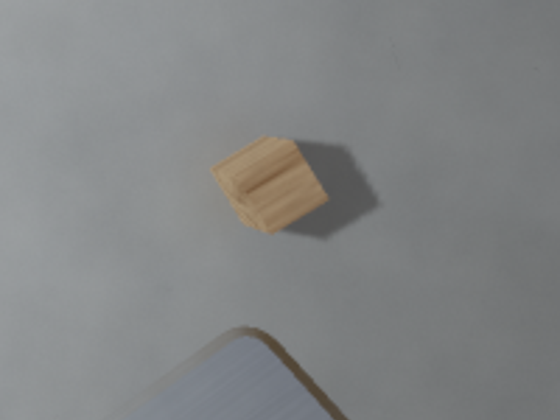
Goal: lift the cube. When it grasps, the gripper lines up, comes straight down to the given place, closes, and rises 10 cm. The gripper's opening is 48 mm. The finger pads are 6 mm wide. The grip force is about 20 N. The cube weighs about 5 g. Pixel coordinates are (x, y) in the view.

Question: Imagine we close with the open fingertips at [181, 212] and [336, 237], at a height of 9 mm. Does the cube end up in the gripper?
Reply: No.
